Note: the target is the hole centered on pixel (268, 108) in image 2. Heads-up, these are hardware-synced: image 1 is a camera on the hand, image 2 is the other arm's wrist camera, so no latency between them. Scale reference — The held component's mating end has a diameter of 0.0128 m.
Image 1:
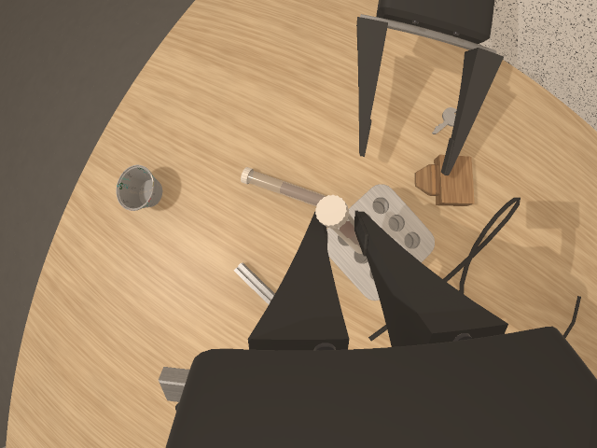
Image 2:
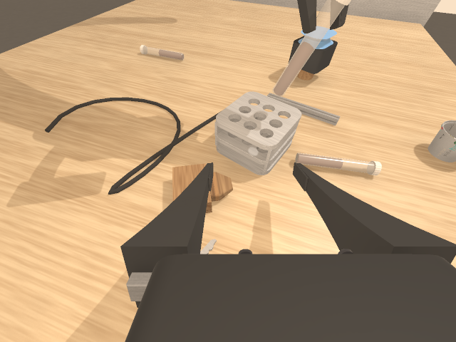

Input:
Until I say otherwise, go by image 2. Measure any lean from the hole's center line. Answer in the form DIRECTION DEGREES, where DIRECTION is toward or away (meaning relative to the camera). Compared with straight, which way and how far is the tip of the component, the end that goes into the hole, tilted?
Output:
away 2.8
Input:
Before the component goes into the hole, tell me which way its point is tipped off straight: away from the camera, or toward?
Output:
Away
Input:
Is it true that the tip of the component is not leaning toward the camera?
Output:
Yes
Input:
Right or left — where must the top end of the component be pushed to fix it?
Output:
It must be pushed to the left.
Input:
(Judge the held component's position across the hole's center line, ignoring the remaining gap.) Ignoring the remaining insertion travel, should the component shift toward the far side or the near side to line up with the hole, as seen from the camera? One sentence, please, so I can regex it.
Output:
It should shift toward the far side.
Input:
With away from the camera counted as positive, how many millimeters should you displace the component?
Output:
5.6 mm
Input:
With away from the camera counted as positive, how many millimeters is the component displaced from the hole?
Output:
-5.6 mm
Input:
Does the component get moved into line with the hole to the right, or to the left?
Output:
left
